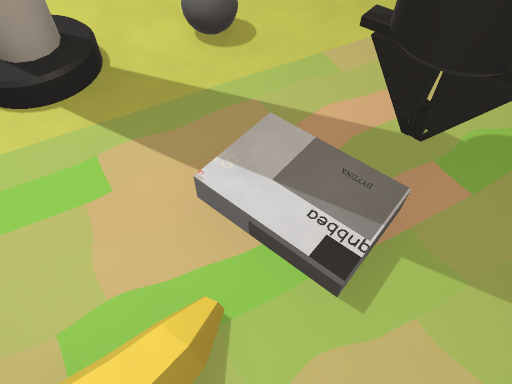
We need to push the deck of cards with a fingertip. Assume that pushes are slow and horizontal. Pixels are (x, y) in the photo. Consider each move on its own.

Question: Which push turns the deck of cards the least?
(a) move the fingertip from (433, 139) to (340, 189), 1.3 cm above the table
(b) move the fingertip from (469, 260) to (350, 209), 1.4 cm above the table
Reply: (b)

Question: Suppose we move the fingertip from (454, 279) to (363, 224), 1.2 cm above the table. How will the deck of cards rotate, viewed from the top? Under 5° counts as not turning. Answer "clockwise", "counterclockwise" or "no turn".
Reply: no turn

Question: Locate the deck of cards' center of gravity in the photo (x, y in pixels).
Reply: (299, 193)

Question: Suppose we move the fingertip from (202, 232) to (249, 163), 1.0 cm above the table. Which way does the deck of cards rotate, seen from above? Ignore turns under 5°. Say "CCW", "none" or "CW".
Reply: CW

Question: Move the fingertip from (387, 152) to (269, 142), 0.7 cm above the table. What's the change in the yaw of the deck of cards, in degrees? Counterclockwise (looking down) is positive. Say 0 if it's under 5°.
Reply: 17

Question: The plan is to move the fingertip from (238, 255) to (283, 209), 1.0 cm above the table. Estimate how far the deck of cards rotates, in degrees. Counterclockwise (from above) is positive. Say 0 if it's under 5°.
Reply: 0

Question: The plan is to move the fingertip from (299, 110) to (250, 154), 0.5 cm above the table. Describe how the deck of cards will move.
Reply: It slides, and turns counterclockwise by about 25° (seen from above).

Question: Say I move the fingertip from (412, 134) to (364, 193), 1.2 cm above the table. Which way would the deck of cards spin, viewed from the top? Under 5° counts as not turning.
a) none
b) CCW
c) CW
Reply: c

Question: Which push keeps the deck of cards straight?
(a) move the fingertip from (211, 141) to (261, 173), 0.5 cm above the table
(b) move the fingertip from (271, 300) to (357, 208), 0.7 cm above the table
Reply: (a)

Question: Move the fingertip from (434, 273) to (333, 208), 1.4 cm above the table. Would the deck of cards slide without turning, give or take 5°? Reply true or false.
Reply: true

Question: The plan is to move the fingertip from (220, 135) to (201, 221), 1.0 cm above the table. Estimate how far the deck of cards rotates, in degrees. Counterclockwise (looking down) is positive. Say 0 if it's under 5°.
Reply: 27

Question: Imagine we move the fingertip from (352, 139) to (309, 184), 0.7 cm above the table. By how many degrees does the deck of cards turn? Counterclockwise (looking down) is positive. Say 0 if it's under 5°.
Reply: 0

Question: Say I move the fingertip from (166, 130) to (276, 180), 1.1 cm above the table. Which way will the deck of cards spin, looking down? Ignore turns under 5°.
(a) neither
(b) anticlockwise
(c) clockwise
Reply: a
